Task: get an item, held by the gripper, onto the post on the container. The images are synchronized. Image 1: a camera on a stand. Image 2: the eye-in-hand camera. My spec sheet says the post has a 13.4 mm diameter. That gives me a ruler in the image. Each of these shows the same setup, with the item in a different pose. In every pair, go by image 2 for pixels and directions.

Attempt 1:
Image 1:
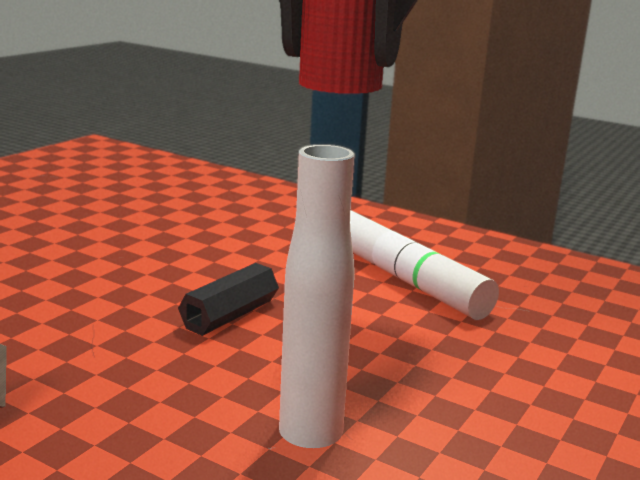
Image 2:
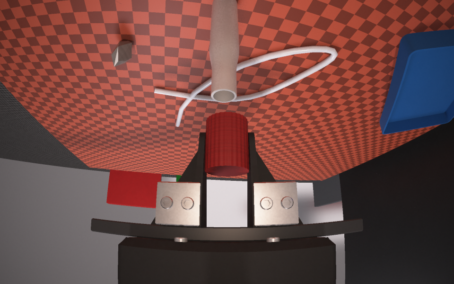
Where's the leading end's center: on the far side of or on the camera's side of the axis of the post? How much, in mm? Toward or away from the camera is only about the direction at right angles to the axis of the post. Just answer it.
Camera's side, 2.8 mm
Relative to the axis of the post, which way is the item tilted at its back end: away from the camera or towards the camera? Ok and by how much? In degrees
0 degrees
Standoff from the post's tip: 15.9 mm

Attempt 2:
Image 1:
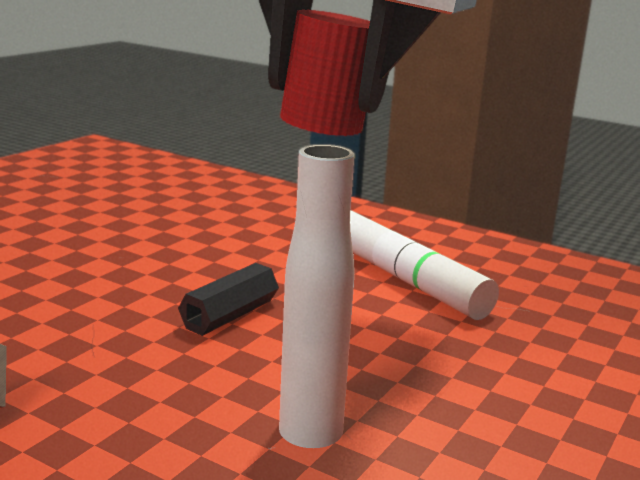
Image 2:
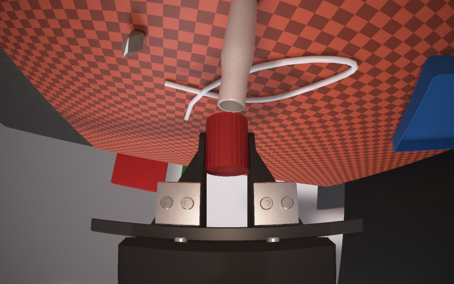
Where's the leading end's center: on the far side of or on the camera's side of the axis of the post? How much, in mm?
Far side, 2.0 mm
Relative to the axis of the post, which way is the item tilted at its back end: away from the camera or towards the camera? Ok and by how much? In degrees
Towards, 2 degrees
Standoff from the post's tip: 7.4 mm

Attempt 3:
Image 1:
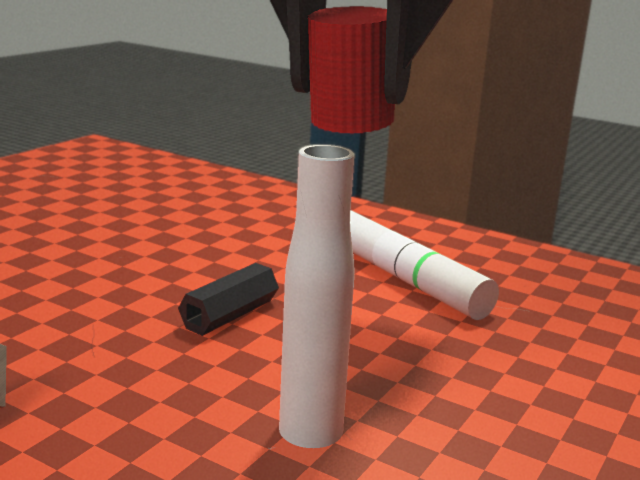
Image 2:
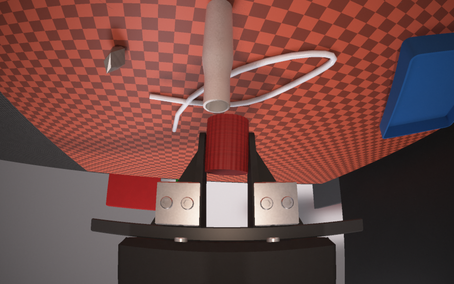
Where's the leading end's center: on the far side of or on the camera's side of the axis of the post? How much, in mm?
Camera's side, 1.0 mm
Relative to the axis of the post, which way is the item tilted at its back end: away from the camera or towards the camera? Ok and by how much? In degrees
Away, 6 degrees
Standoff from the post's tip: 8.6 mm
